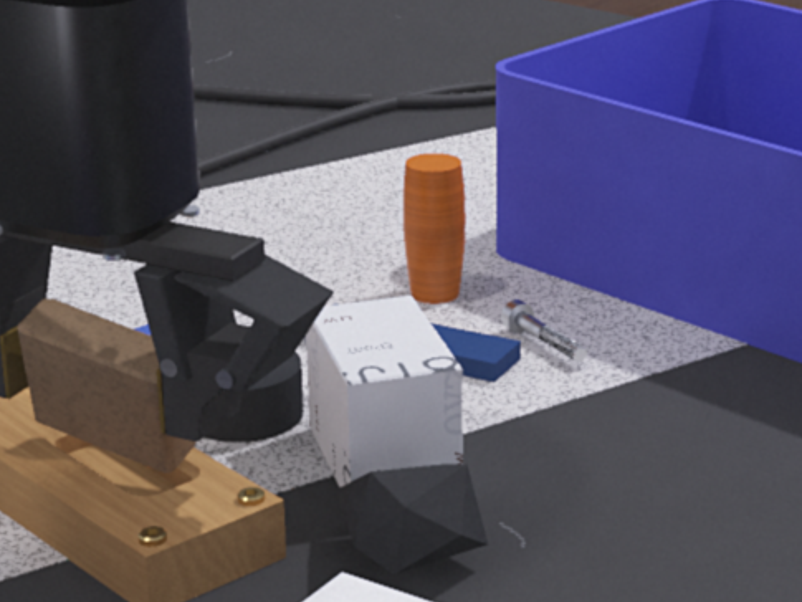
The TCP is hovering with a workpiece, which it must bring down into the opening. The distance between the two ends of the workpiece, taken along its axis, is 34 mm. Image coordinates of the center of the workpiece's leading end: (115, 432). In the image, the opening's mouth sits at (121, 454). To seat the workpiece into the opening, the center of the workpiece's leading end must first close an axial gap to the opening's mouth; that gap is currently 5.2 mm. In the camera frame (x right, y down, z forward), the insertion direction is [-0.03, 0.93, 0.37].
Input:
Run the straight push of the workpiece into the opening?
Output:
No. Swing the workpiece's upper end 3° right and 21° to the far side, pivoting on its bottom. Twist it 22° clockwise, as seen from its upper end. Shift the workpiece 1.1 mm right and 2.2 mm to the near side. Then slide it straight in.
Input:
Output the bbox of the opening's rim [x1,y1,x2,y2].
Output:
[48, 415, 198, 495]
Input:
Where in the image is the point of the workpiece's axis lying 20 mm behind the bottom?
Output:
(107, 377)
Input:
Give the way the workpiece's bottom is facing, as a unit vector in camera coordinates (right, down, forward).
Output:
[-0.07, 0.73, 0.68]
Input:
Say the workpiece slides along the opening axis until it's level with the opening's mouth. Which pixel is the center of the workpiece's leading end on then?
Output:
(117, 450)
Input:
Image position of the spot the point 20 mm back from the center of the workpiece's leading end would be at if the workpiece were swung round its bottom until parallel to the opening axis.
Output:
(109, 359)
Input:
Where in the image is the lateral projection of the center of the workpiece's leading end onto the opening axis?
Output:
(120, 435)
